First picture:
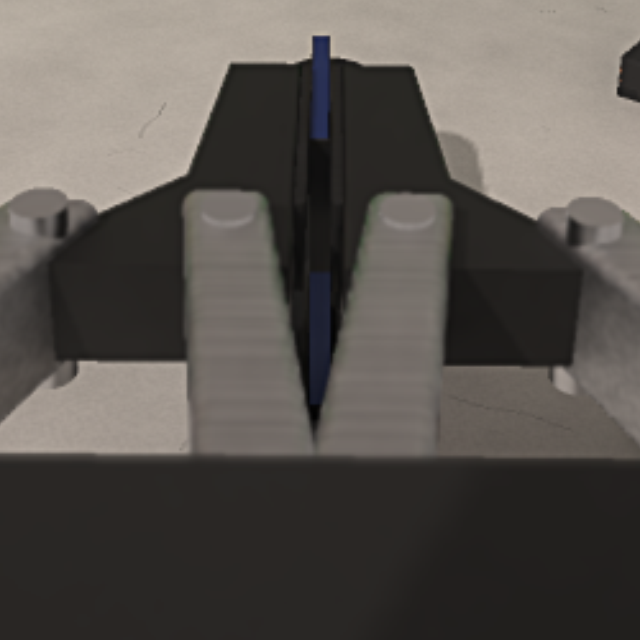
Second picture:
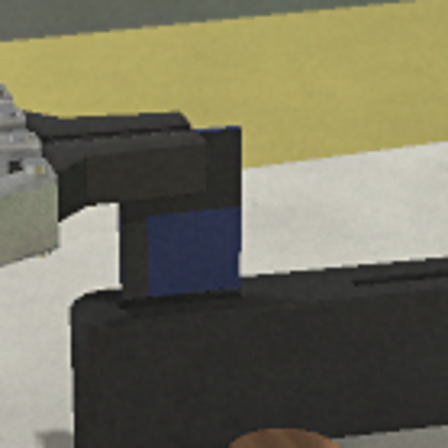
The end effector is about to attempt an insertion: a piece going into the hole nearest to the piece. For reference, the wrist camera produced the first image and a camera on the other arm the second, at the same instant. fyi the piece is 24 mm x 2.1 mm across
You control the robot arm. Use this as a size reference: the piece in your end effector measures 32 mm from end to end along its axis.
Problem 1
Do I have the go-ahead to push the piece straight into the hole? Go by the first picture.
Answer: Yes. It's lined up and straight, so slide it straight in.

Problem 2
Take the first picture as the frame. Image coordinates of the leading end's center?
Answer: [321, 332]

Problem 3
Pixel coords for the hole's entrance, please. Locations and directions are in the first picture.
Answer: [321, 342]

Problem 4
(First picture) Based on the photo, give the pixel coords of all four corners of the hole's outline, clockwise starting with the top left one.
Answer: [312, 277], [336, 277], [333, 419], [304, 418]

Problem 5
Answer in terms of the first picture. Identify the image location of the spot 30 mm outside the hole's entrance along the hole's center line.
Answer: [327, 110]

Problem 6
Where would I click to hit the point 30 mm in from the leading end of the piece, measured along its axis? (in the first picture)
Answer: [320, 99]

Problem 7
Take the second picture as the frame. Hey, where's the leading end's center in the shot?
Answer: [180, 292]

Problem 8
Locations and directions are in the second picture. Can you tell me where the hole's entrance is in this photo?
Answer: [181, 299]

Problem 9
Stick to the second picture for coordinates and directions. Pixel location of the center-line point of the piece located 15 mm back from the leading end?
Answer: [180, 219]

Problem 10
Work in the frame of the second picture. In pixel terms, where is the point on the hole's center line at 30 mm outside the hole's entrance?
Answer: [181, 151]

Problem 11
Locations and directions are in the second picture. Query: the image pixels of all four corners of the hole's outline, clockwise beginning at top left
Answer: [117, 301], [239, 290], [243, 296], [120, 308]

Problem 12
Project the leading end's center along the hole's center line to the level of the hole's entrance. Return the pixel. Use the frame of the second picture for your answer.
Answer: [180, 298]

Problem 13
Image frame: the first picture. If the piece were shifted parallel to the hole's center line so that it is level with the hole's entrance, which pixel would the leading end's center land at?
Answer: [321, 342]
